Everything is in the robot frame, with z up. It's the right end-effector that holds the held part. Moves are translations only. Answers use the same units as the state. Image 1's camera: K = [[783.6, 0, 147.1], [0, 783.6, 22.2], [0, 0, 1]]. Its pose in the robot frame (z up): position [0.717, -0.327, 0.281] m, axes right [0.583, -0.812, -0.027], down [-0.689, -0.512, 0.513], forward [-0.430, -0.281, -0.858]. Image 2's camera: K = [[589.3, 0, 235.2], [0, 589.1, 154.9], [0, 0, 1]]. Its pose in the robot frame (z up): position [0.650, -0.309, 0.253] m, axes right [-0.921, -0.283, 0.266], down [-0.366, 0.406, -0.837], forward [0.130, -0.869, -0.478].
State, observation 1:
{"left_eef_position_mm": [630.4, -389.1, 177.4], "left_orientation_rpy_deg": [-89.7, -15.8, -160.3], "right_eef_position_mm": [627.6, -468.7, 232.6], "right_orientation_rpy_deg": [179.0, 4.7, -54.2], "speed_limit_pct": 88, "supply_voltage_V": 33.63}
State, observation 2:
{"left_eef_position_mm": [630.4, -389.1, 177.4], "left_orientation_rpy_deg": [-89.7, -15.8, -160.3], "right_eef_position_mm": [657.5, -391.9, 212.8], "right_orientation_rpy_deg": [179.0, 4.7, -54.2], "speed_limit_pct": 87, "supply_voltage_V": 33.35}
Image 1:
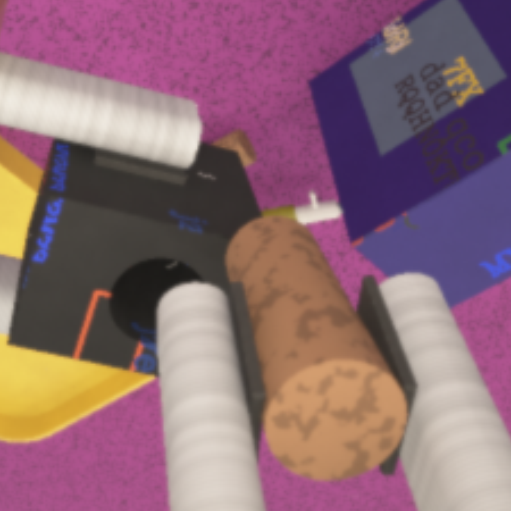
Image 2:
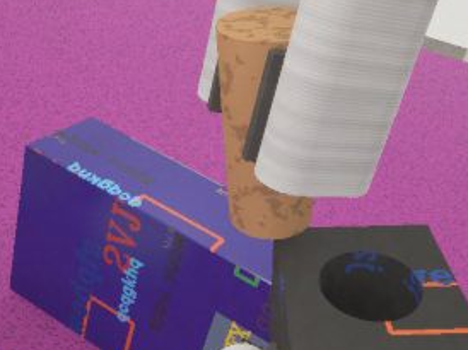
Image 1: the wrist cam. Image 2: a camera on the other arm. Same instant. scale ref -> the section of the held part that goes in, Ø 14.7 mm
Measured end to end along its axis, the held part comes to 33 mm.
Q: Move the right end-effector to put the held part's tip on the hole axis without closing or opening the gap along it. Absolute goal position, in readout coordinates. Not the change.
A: [640.3, -383.9, 216.7]
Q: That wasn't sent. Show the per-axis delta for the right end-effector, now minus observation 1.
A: [29.9, 76.8, -19.8]
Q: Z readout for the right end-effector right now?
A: 212.8 mm
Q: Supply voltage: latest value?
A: 33.35 V
